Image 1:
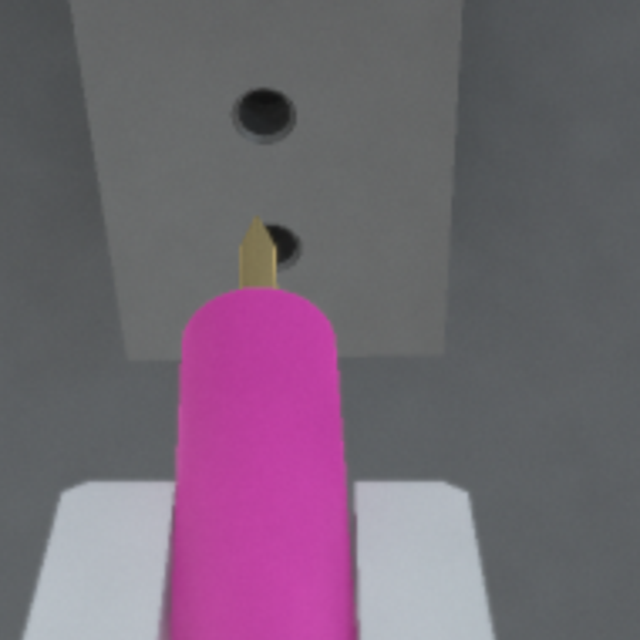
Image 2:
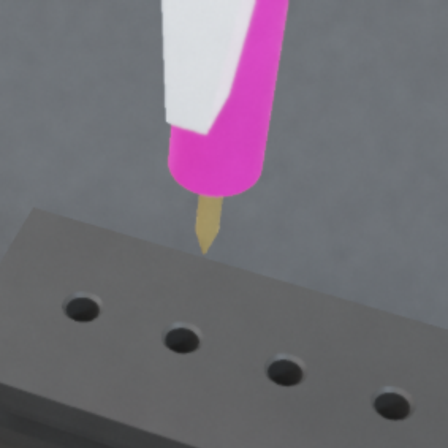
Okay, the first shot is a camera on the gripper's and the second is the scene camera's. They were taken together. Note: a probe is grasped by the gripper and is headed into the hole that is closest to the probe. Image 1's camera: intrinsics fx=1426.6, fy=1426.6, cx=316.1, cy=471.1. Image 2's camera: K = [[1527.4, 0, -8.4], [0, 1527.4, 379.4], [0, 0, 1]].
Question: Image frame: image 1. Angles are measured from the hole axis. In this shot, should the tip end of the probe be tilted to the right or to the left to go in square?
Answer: It should be tilted to the right.
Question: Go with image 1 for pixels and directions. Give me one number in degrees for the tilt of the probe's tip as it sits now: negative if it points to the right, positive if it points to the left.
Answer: +2°
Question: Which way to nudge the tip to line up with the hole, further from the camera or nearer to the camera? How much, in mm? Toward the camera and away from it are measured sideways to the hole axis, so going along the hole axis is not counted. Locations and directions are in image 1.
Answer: Further, 1 mm
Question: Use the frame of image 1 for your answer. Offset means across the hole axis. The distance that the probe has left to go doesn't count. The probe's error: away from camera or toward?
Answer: Toward the camera.
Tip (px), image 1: (256, 218)
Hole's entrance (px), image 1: (264, 116)
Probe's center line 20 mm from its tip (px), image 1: (259, 393)
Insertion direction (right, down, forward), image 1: [0.00, -0.72, 0.69]
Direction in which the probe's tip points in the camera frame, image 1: [-0.04, -0.72, 0.69]
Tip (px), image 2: (204, 252)
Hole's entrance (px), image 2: (182, 337)
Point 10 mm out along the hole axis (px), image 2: (189, 285)
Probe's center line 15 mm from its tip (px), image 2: (214, 165)
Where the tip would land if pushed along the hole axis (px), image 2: (192, 340)
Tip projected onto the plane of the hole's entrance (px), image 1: (262, 103)
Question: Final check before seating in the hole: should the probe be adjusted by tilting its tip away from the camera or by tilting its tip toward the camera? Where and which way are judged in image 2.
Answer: It should be adjusted by tilting its tip 2° toward the camera.
